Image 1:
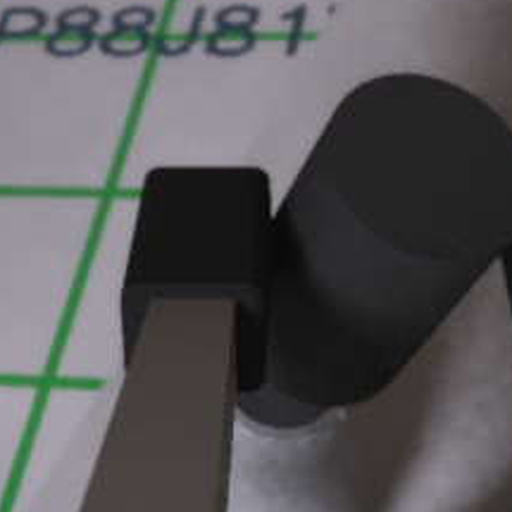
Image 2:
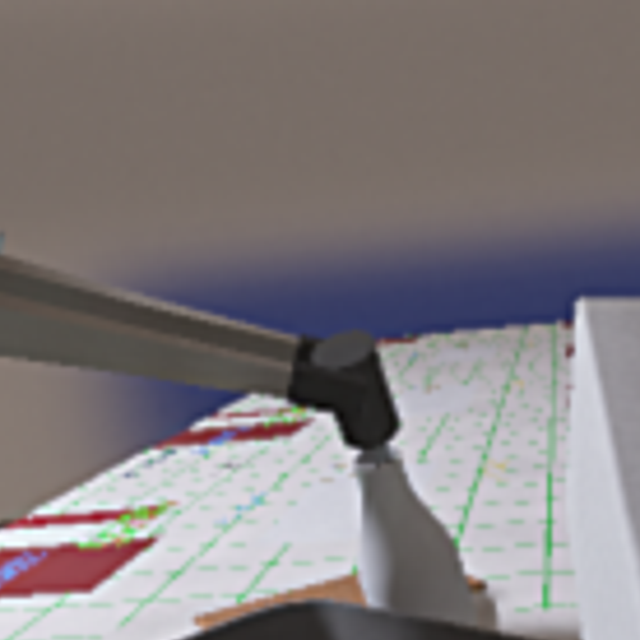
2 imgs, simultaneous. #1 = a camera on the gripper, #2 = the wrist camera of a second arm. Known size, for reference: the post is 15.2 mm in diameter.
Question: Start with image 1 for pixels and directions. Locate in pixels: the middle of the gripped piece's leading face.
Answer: [319, 321]
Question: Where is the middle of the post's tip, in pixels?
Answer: [281, 373]
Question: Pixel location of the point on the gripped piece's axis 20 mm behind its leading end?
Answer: [388, 223]
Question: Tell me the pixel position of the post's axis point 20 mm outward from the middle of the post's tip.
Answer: [309, 279]
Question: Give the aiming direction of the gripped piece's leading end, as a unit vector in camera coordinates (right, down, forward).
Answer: [-0.31, 0.52, 0.80]
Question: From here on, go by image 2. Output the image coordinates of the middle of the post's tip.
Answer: [375, 455]
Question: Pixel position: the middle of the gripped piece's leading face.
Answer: [371, 431]
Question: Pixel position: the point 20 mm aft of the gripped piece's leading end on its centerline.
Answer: [353, 377]
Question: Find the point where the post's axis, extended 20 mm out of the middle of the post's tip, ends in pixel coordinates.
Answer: [357, 398]
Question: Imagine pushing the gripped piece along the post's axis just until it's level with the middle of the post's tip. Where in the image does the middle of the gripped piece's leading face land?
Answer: [380, 458]
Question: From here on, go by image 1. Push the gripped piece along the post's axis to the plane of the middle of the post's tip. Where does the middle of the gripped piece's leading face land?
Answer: [306, 363]
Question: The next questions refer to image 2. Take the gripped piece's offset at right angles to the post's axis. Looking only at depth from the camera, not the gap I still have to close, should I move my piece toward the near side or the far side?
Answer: Toward the far side.
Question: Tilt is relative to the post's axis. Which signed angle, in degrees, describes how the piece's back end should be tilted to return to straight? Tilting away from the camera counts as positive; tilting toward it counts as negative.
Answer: +9°
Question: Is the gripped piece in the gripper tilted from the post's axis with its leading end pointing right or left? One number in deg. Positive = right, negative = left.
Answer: 1
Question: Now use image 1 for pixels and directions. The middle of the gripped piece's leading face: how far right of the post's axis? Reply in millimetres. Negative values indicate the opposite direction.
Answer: 2.1
